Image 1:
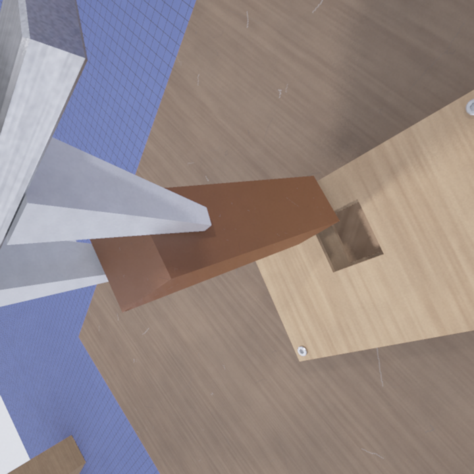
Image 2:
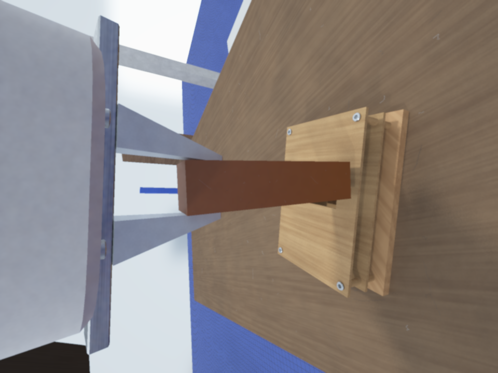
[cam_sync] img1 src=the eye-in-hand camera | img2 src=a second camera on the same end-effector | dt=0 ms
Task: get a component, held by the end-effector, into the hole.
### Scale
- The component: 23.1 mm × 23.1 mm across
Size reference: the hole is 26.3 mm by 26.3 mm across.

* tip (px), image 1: x=306, y=211

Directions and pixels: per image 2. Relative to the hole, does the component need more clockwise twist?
Yes.

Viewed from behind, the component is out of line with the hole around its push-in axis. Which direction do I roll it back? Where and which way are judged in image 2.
Clockwise
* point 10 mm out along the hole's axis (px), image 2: x=313, y=188
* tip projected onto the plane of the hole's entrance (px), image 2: x=344, y=181
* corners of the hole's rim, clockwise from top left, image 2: x=312, y=171, x=339, y=172, x=335, y=209, x=309, y=203

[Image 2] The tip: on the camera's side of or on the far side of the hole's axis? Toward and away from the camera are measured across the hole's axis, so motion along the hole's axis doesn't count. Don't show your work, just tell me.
camera's side

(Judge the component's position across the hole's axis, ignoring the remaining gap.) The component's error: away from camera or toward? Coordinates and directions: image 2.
Toward the camera.
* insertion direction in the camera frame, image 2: [0.89, 0.03, 0.46]
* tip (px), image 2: x=335, y=180
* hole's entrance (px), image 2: x=323, y=188
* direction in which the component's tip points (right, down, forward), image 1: [0.61, -0.17, 0.78]
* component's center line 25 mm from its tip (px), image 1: x=278, y=217

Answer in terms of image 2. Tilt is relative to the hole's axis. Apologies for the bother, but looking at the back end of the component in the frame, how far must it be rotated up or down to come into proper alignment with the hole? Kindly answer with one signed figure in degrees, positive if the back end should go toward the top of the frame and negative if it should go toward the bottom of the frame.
+4°
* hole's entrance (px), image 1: x=344, y=237
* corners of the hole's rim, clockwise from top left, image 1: x=310, y=222, x=357, y=199, x=384, y=254, x=333, y=272
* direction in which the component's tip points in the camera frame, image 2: [0.89, -0.05, 0.45]

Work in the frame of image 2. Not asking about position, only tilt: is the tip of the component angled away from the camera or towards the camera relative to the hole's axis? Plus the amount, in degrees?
0 degrees
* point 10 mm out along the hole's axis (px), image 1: x=334, y=241
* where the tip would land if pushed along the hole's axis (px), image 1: x=315, y=208
